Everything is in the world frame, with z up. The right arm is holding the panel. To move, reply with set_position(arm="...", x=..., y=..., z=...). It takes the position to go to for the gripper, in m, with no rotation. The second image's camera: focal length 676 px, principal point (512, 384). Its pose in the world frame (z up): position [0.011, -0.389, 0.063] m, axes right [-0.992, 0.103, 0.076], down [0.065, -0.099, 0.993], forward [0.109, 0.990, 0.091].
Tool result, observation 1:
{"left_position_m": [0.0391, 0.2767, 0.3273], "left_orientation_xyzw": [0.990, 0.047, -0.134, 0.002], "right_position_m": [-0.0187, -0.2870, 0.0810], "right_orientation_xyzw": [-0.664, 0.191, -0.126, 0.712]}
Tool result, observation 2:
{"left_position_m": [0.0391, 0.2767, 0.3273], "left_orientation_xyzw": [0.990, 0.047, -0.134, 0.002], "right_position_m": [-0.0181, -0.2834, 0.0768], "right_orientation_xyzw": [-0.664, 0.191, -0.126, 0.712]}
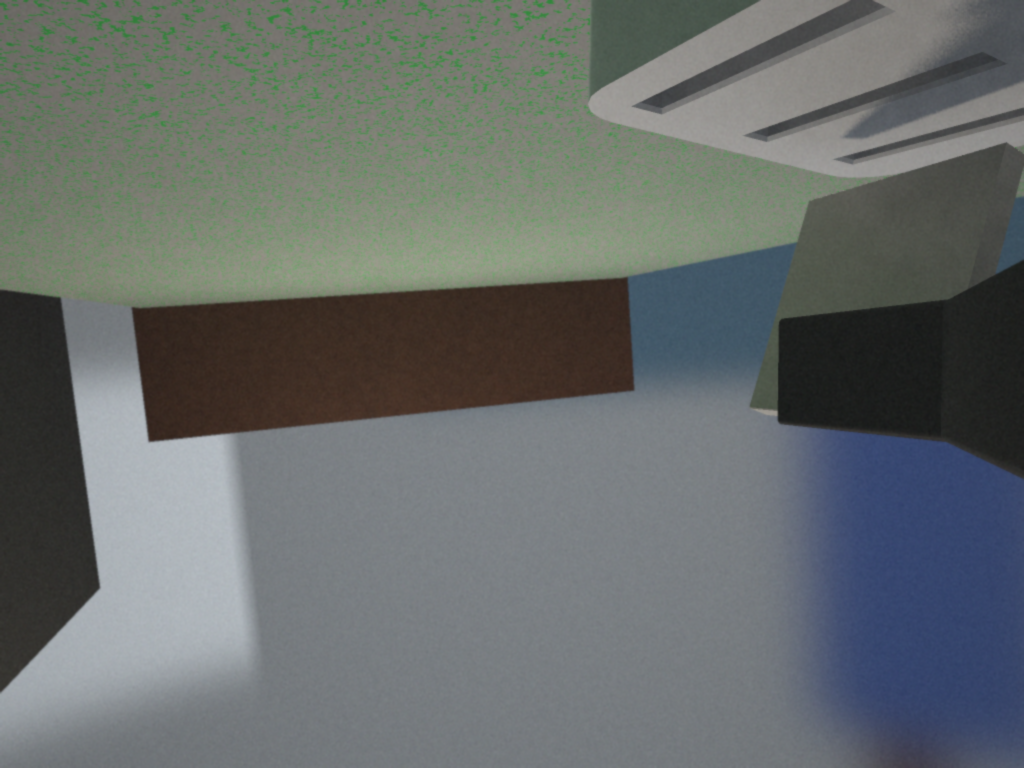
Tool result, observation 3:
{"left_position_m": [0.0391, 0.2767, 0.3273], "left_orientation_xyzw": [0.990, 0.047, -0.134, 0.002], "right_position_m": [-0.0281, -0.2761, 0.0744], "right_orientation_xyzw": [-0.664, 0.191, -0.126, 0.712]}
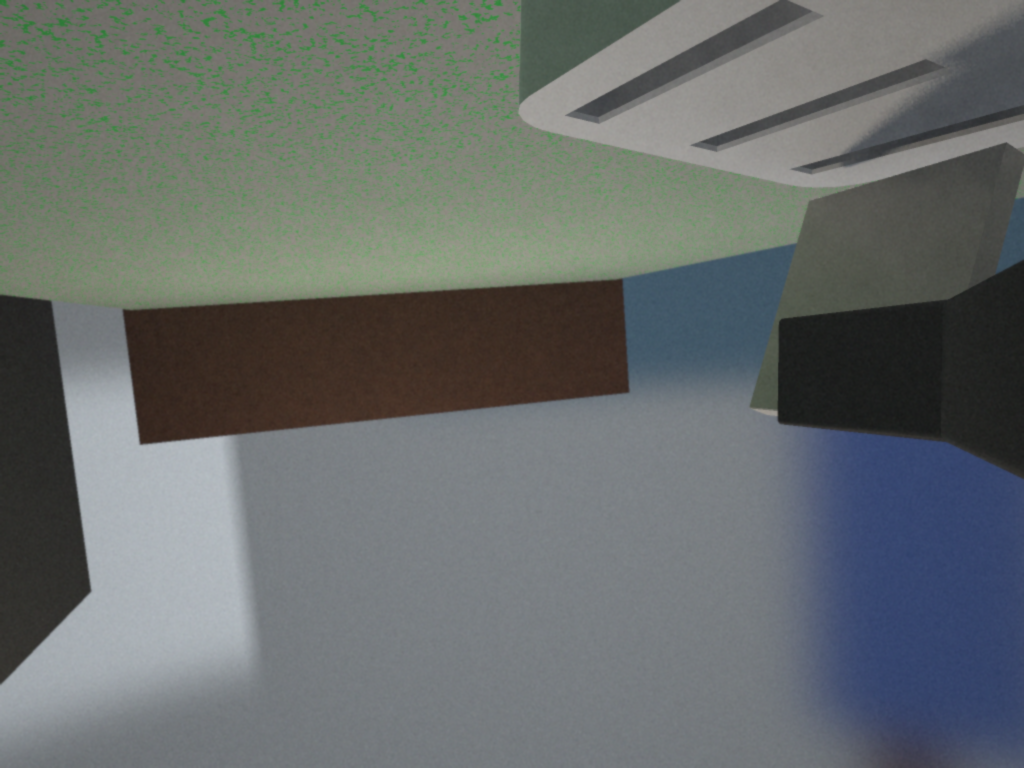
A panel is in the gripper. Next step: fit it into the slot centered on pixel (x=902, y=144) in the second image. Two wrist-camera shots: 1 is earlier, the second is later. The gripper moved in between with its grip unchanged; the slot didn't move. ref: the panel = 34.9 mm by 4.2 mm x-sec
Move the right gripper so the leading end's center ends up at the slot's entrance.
set_position(arm="right", x=-0.0279, y=-0.2769, z=0.0691)

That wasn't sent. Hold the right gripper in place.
set_position(arm="right", x=-0.0281, y=-0.2761, z=0.0744)
